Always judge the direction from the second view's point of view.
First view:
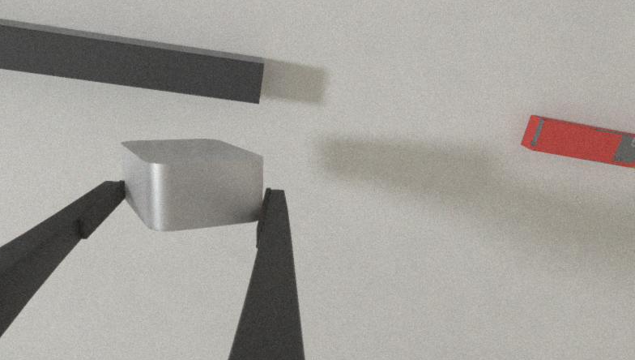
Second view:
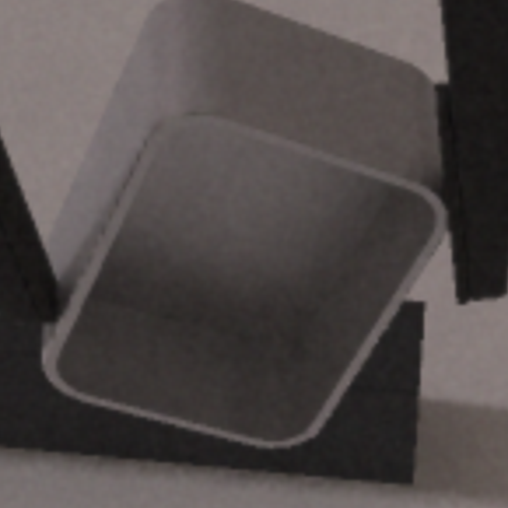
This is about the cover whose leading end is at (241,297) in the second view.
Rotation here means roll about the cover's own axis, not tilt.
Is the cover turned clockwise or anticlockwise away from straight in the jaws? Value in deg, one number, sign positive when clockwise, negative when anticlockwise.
29
